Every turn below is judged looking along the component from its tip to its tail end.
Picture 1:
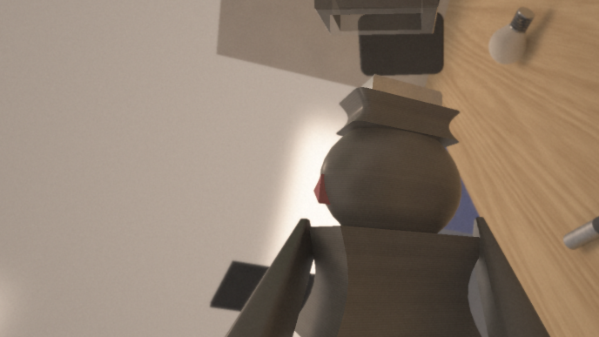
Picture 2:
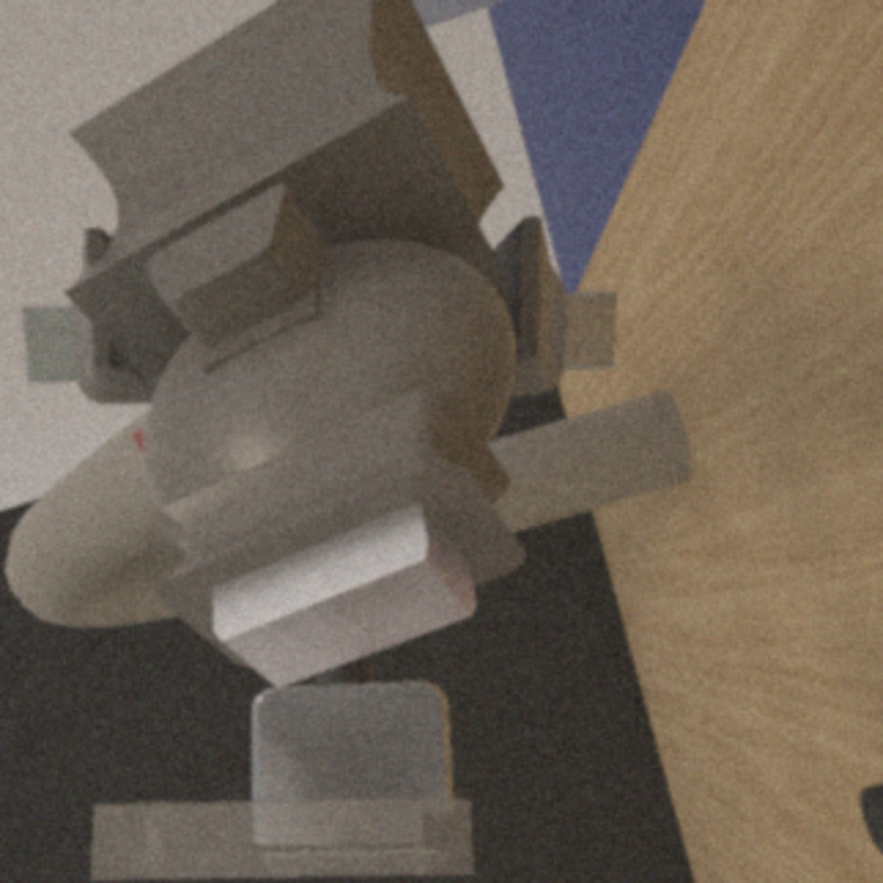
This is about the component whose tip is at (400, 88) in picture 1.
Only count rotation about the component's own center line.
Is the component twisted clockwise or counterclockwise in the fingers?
counterclockwise

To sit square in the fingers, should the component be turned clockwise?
yes

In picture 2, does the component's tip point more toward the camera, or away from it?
toward
